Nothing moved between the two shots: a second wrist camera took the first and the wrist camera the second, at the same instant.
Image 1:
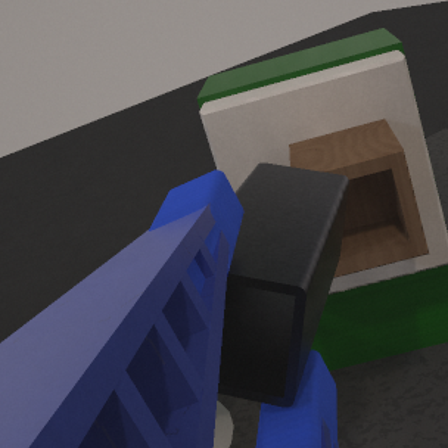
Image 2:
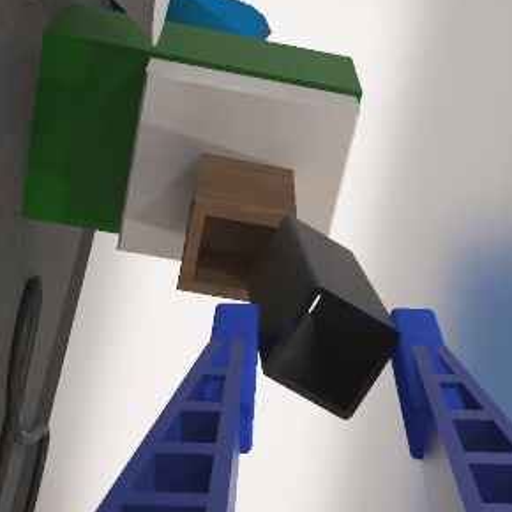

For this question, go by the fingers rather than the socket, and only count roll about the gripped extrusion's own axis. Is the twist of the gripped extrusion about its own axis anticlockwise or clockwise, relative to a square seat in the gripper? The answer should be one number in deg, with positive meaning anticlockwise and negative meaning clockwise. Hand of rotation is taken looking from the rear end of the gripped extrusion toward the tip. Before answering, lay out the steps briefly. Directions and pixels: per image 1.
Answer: Across its tip, its midline runs from (252, 205) to (344, 221)
Square in the fingers, that would run from (256, 228) to (340, 197)
So it's rolled about 31° clockwise
=> -31
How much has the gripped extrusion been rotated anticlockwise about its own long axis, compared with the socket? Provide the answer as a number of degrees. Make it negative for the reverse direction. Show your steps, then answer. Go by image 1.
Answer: Across its tip, its midline runs from (252, 205) to (344, 221)
Matched to the socket, that would run from (254, 221) to (343, 204)
So it's rolled about 21° clockwise
=> -21
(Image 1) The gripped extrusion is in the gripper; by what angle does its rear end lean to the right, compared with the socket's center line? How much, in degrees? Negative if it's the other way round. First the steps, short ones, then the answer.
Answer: Tip at (298, 213)
50 mm back along its center line: (238, 328)
If it were straight, that would be at (306, 327)
The difference has a component of 67.2 px to the left
At about 6.64 px/mm, that's 67.2 / 6.64 = 10.1 mm
Its rear end leans asin(10.1 / 50) = 12° that way, so its tip points to the right
=> -12
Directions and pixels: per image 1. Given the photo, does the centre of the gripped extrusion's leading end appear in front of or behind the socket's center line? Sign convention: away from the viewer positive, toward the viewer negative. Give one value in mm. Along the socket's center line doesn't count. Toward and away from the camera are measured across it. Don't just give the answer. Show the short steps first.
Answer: Image 1: tip at (298, 213), socket at (361, 217)
Image 2: tip at (299, 267), socket at (235, 254)
Let g be the gap along the axis, d the offset away from image 1's camera, and s the offset to the right in image 1
s ≈ -14.0 mm
In image 1 it looks -4.5 mm out along the axis: 0.36 g + 0.93 d + 0.09 s = -4.5
In image 2 it looks 2.1 mm out along the axis: 0.47 g - 0.18 d + 0.87 s = 2.1
Solving: g = 25.3 mm, d = -13.3 mm
=> -13.3
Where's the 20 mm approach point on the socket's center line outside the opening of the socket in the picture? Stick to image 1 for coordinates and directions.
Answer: (370, 248)
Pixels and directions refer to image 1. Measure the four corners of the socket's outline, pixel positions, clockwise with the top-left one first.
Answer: (310, 189), (391, 168), (410, 244), (331, 264)
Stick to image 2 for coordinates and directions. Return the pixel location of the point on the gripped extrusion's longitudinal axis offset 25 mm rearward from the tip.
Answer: (313, 302)
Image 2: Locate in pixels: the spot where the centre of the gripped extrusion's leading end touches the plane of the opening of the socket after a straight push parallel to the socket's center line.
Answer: (296, 221)
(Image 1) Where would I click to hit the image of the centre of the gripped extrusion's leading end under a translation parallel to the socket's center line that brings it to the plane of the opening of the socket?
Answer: (295, 178)
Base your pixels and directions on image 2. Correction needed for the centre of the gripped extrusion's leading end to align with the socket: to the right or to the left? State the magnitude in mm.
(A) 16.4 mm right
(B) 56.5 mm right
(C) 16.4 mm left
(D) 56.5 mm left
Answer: C
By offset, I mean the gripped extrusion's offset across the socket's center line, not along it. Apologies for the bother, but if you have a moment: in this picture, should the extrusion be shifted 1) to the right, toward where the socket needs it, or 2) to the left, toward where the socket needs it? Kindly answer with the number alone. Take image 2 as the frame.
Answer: 2
